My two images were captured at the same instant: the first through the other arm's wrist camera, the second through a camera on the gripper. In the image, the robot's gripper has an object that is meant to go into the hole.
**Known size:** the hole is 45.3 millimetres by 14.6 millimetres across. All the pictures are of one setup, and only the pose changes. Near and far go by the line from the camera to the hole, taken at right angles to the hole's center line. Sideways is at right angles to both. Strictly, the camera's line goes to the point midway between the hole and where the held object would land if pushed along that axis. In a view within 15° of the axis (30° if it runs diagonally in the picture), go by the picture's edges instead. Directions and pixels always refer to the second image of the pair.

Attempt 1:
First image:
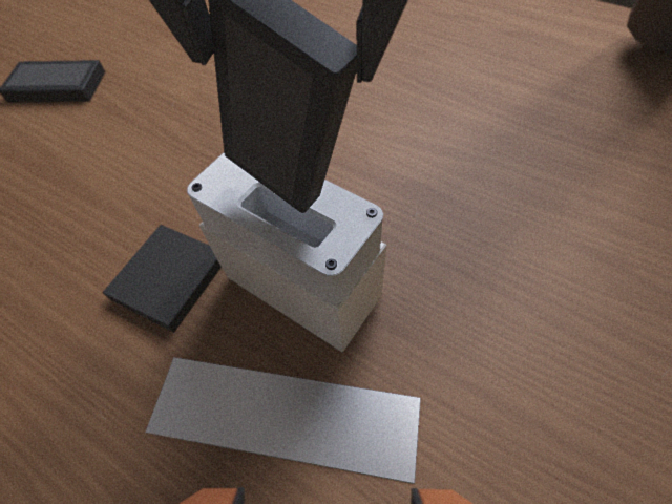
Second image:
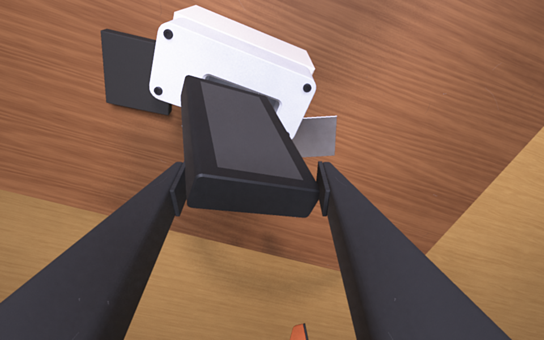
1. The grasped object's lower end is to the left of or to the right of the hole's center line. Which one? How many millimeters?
Left, 8.1 mm
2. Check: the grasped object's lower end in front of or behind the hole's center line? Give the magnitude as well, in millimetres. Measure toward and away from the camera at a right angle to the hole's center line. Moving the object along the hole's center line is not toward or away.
In front, 5.0 mm
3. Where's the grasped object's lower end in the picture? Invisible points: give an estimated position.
[225, 97]
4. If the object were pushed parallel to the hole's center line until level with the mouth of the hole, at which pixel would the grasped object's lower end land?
[229, 88]
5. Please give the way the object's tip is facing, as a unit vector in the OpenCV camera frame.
[-0.26, -0.61, 0.75]

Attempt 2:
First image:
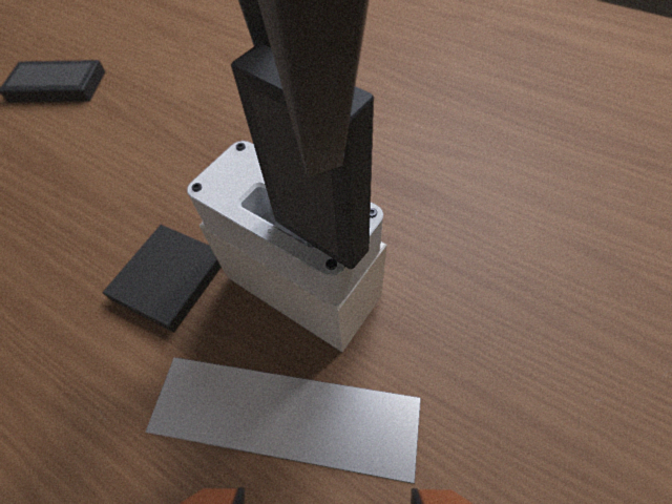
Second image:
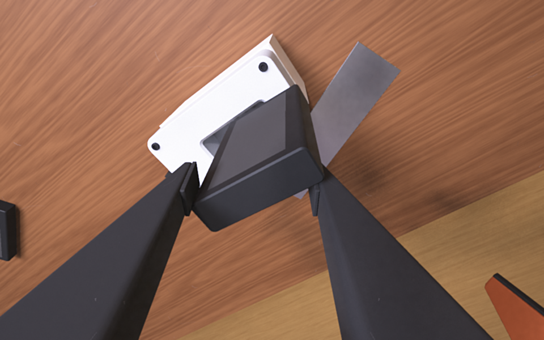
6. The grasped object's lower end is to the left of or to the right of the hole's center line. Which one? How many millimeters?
Right, 13.2 mm
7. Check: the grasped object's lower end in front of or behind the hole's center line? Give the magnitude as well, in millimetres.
In front, 15.6 mm
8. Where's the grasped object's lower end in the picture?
[267, 114]
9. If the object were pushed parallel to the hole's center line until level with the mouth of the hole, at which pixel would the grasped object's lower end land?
[267, 114]
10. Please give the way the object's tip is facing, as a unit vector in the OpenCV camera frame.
[0.04, -0.49, 0.87]
